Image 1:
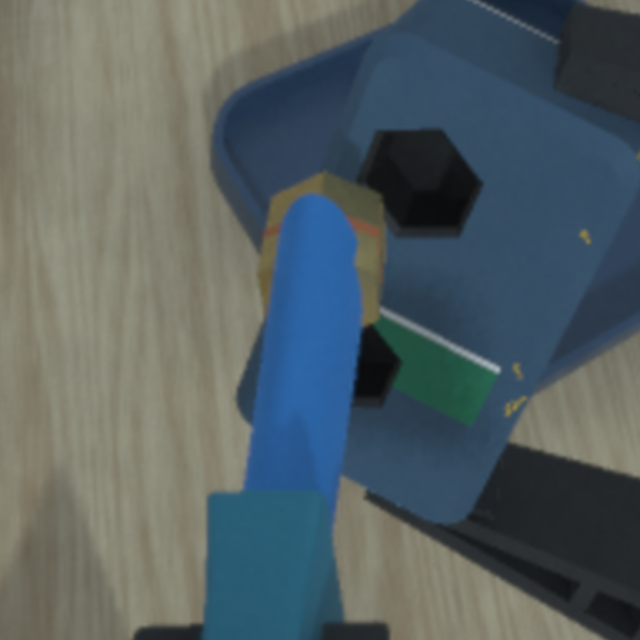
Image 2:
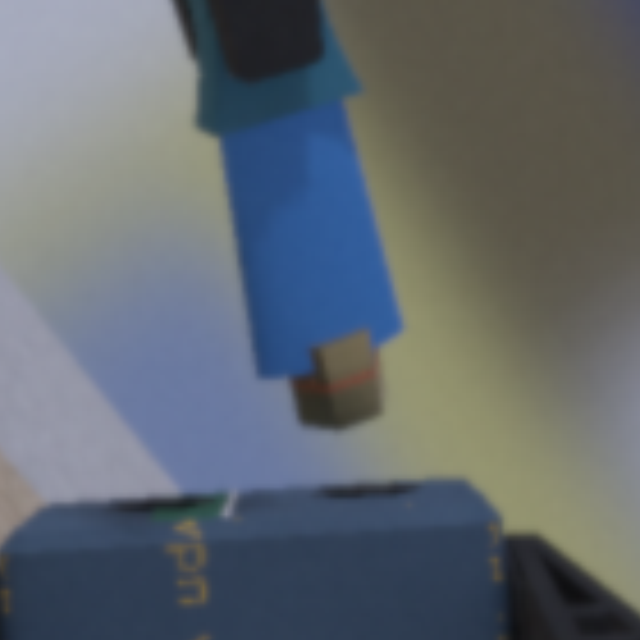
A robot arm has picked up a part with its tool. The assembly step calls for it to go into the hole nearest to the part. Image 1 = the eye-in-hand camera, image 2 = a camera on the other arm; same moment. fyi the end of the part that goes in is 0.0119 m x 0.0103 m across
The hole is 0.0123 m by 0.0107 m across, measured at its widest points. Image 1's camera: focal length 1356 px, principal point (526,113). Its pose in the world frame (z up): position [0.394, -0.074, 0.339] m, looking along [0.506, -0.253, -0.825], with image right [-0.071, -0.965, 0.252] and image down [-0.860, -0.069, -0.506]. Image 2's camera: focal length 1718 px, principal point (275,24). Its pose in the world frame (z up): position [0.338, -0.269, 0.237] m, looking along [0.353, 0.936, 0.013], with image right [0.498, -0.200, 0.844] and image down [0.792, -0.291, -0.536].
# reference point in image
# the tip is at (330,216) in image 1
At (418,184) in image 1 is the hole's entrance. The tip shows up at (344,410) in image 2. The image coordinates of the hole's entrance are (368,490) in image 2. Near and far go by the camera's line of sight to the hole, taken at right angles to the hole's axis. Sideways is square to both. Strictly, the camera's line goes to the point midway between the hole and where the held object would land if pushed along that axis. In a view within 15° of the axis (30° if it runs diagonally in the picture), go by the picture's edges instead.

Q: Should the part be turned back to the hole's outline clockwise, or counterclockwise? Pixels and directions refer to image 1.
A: clockwise

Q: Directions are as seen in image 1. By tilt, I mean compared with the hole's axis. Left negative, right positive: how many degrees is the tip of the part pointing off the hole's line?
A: -21°

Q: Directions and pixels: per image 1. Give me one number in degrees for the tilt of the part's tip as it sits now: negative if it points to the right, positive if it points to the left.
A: +21°

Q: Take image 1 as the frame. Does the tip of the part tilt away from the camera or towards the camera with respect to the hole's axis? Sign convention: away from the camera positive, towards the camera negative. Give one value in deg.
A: -3

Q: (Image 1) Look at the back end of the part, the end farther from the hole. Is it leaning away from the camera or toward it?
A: Away

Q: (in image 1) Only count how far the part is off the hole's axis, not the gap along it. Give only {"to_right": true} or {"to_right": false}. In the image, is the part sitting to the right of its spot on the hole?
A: {"to_right": false}

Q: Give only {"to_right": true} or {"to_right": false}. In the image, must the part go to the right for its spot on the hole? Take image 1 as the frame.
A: {"to_right": true}
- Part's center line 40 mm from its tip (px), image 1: (277,590)
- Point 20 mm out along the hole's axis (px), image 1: (343,282)
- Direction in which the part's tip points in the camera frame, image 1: [-0.02, -0.62, 0.79]
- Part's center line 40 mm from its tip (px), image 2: (276,96)
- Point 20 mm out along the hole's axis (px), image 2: (355,317)
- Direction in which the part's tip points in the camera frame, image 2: [0.20, 0.96, 0.19]
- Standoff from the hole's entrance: 9 mm
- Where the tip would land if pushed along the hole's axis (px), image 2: (349,486)
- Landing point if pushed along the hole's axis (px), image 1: (364,176)
